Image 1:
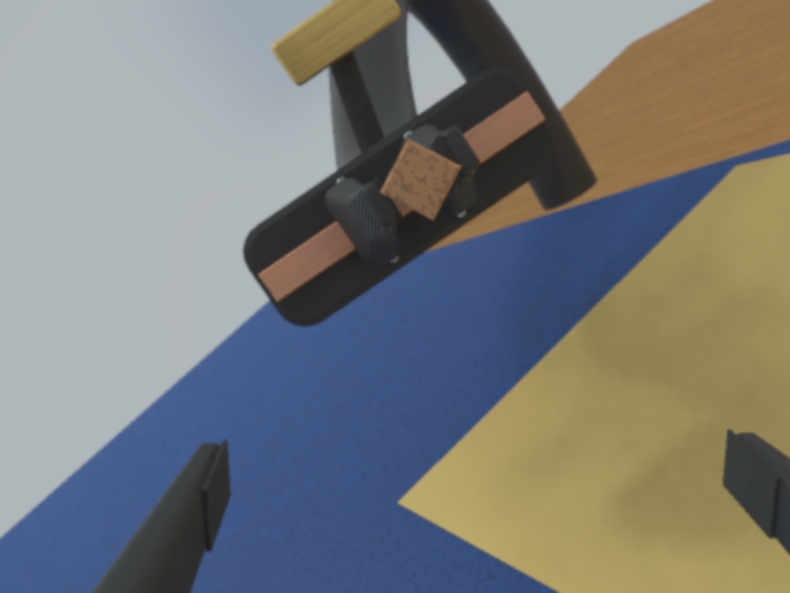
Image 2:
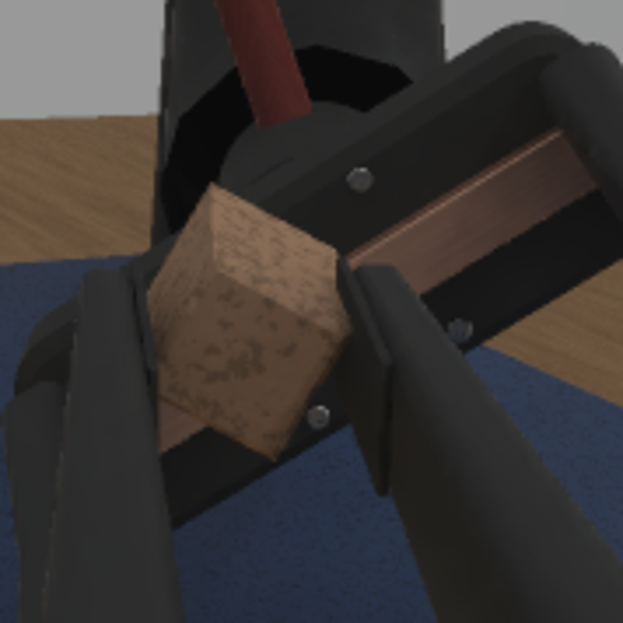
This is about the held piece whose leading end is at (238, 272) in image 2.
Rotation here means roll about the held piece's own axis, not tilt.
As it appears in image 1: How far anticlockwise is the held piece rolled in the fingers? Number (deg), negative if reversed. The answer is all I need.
29
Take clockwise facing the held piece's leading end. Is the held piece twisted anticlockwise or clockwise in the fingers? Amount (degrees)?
29 degrees anticlockwise
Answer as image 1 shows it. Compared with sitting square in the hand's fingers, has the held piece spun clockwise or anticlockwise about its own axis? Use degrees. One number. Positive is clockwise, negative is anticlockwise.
-29
